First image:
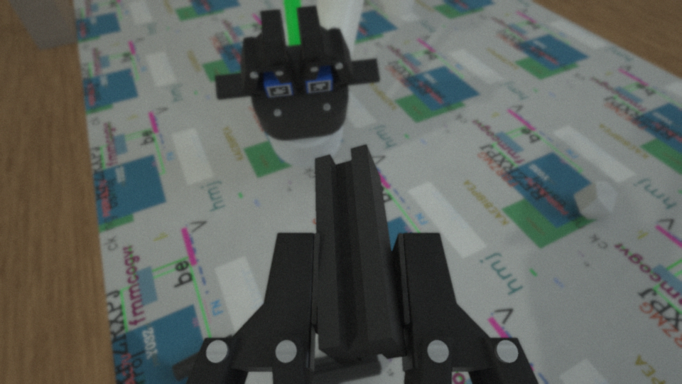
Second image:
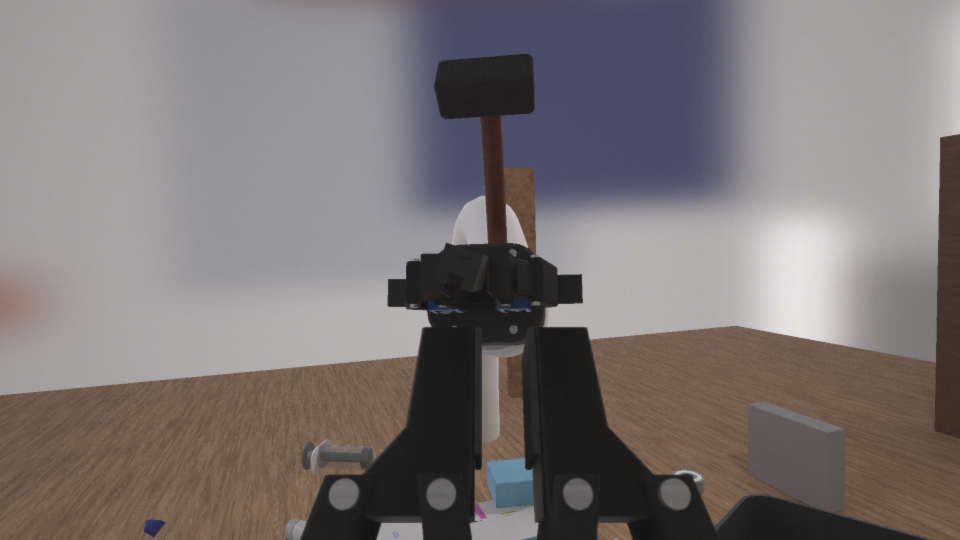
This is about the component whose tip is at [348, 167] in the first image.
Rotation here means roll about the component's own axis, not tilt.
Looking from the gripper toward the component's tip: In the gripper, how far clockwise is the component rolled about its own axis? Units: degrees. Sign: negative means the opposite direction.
-19

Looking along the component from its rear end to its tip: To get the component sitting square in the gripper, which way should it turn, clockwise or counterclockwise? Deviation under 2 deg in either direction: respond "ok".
Clockwise
